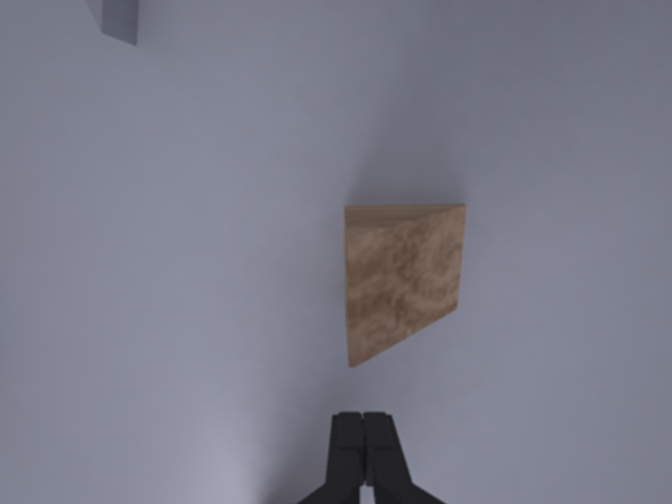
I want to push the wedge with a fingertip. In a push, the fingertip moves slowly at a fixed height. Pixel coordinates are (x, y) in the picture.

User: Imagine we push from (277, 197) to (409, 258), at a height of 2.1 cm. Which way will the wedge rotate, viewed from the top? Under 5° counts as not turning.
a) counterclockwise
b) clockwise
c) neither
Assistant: b

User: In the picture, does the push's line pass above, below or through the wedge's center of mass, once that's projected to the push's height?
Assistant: Above it

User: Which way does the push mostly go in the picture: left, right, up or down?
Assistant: right
